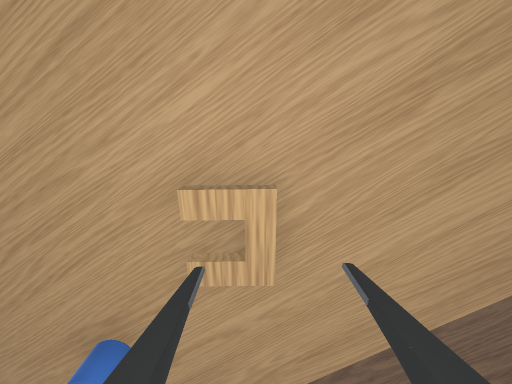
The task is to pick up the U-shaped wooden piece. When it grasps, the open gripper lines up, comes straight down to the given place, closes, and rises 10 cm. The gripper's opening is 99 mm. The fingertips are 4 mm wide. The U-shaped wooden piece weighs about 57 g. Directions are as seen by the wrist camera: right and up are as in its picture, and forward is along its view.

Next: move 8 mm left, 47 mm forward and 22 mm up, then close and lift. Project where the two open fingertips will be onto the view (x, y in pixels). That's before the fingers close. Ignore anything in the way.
(209, 227) and (312, 224)

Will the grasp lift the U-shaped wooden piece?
Yes
